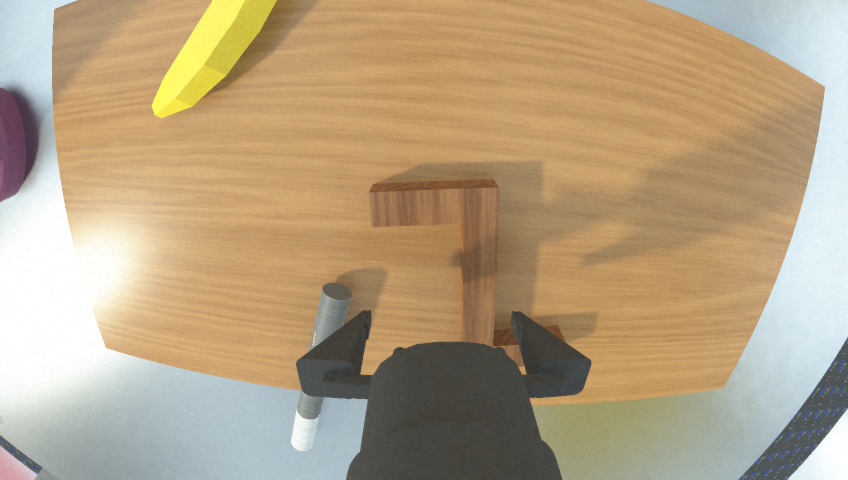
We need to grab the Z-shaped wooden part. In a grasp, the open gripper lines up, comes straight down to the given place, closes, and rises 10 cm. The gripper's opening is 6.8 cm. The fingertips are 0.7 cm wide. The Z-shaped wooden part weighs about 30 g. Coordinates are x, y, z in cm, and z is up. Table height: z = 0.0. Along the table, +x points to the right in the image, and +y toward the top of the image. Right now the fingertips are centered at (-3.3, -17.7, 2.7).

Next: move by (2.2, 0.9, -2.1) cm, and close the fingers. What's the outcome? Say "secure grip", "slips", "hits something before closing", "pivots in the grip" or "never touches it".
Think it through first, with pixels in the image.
Open fingertips: (417, 279) and (545, 279)
Their height above the table: 0.7 cm
Way in: clear.
The fingers overlap it by 0.9 cm from their tips.
Width at the pads: 1.6 cm
Once gripped, the pads press on it head-on.
Weight: about 30 g
Center of mass: (477, 283), 0.2 cm horizontally from the middle of where it's gripped
The pads can hold that.
Answer: secure grip

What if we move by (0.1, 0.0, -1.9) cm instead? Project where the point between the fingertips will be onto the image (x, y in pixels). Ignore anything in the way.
(442, 297)

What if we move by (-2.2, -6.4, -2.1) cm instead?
(402, 383)

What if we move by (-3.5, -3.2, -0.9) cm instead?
(375, 355)
